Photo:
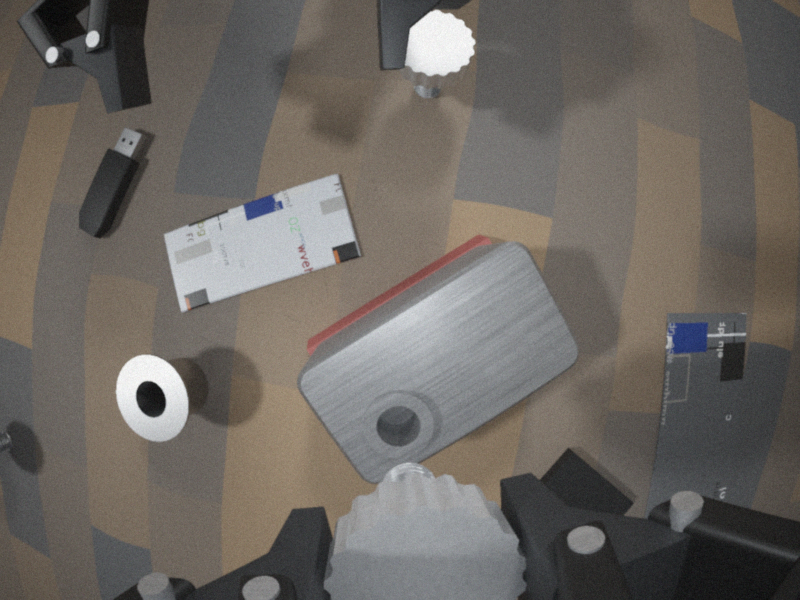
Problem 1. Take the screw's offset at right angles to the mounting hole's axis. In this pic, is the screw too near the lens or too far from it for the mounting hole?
Too far
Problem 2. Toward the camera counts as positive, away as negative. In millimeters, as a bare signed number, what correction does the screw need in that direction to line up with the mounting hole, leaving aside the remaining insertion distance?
1.0
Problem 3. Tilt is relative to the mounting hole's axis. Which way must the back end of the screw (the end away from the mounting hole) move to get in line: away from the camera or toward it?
Away from the camera
